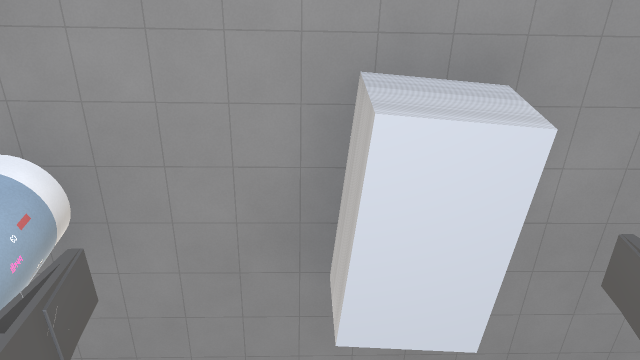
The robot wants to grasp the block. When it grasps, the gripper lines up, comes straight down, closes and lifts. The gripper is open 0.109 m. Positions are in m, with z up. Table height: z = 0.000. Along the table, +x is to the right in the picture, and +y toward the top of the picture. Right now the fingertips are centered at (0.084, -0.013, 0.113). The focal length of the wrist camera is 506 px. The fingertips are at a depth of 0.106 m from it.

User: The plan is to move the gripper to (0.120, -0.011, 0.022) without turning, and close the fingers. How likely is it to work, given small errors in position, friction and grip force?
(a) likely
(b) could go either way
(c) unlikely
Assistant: a

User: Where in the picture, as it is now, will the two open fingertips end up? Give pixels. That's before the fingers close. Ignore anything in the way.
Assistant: (279, 106) and (572, 101)

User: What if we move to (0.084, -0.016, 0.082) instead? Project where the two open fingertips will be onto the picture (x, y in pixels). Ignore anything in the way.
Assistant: (136, 209) and (543, 199)
